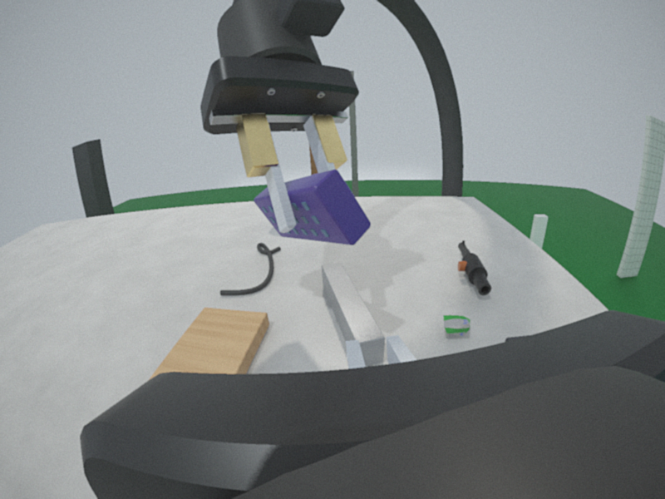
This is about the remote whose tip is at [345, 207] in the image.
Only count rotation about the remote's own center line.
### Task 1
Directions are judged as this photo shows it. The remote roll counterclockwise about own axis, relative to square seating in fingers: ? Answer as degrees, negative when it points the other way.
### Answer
31
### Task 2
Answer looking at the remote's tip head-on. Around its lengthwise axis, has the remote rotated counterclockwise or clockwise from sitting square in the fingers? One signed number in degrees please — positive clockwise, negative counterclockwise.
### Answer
-31
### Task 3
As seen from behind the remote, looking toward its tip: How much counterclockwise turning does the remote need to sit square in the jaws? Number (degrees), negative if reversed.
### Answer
31
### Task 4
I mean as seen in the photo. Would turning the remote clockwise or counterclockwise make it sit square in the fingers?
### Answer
clockwise
